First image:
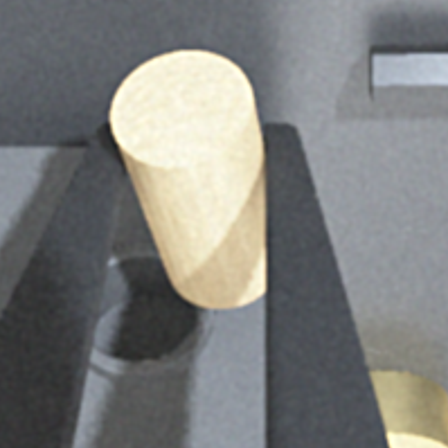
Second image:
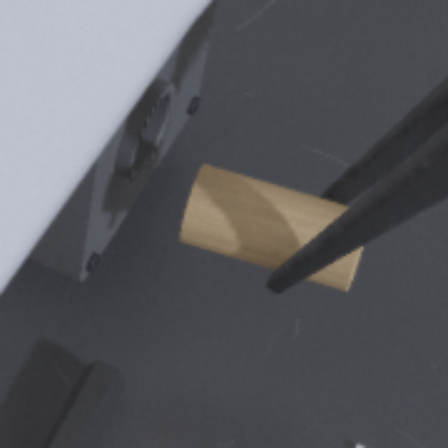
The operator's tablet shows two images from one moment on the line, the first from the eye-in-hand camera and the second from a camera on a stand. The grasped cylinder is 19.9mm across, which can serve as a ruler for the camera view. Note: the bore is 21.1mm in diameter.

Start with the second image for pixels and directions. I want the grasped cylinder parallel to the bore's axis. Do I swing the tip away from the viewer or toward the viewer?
away

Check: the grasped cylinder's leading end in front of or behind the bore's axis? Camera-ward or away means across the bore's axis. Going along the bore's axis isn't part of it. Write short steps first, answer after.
The second image: tip at [193, 203], bore at [153, 133]
The first image: tip at [224, 254], bore at [140, 304]
Let g be the gap along the axis, d the offset away from the second image's camera, and s the offset downward in the second image
s ≈ 11.8 mm
In the second image it looks 15.9 mm out along the axis: 0.98 g + 0.2 d = 15.9
In the first image it looks 5.8 mm out along the axis: 0.48 g + 0.77 d + 0.41 s = 5.8
Solving: g = 18.3 mm, d = -10.2 mm
=> in front
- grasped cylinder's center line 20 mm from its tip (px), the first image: [206, 192]
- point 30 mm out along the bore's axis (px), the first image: [126, 214]
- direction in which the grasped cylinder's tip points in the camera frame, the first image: [0.10, 0.62, 0.78]
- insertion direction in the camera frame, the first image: [-0.02, 0.65, 0.76]
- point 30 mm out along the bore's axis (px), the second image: [260, 180]
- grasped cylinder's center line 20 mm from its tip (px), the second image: [270, 226]
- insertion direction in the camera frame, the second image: [-0.89, -0.42, 0.19]
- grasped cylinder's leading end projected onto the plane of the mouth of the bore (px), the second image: [126, 173]
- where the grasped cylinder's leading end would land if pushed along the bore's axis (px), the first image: [226, 307]

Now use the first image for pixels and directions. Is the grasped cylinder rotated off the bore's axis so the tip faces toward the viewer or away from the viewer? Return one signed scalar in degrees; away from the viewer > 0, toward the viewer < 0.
1

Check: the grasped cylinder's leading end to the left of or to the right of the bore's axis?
right
